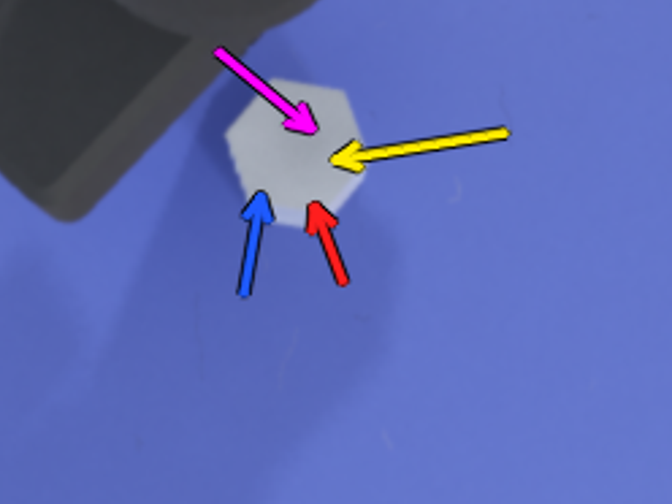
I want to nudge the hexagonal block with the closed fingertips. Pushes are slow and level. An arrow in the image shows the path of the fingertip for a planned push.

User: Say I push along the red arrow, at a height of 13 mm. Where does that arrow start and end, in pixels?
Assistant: From (343, 281) to (314, 206)

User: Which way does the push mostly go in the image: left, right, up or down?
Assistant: up

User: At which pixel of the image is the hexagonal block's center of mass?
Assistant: (297, 157)

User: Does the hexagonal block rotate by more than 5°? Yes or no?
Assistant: No
